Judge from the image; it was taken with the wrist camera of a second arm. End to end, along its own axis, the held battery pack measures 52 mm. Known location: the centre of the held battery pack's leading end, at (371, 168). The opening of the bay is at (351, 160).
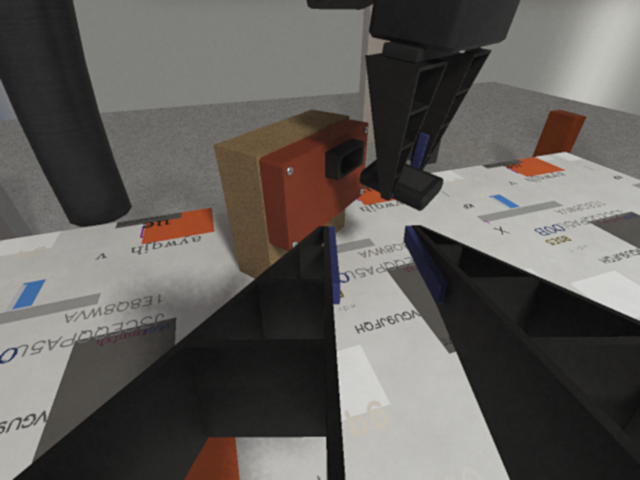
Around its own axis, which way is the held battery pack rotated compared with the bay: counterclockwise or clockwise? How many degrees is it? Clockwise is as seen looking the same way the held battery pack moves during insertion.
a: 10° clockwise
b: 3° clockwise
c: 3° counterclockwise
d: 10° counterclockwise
d
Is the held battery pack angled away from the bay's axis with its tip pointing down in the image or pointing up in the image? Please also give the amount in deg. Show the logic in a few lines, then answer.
Tip at (371, 168)
50 mm back along its center line: (430, 194)
If it were straight, that would be at (435, 184)
The difference has a component of 10.5 px down in the image
At about 1.47 px/mm, that's 10.5 / 1.47 = 7.1 mm
Its back end leans asin(7.1 / 50) = 8° that way, so its tip points up in the image
=> 8° up
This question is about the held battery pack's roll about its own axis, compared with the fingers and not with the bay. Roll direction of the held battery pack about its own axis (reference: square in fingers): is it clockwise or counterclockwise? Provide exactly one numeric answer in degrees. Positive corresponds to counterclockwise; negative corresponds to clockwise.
10
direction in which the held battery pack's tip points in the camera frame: [-0.76, -0.46, 0.46]
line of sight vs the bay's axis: 63°
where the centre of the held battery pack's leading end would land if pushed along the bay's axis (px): (351, 163)
